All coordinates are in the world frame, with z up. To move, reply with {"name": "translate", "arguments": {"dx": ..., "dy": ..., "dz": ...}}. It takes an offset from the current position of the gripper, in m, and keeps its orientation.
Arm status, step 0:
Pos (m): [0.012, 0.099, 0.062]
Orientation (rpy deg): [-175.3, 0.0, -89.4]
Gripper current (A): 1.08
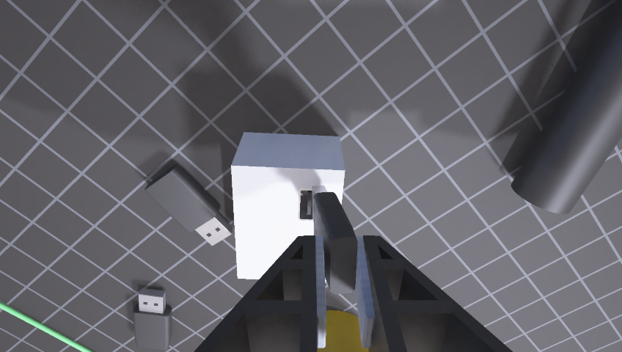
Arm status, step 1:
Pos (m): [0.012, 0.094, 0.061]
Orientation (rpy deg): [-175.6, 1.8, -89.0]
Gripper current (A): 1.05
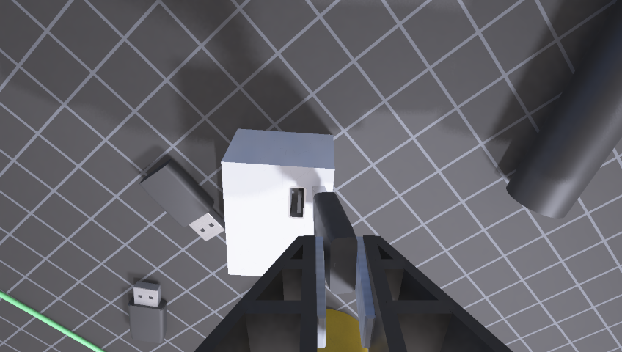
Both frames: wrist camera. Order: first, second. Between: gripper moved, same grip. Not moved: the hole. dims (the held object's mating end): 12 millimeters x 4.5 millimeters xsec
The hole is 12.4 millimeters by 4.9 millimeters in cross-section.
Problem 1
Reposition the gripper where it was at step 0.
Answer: {"name": "translate", "arguments": {"dx": 0.000, "dy": 0.005, "dz": 0.001}}
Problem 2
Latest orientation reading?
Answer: [-175.6, 1.8, -89.0]
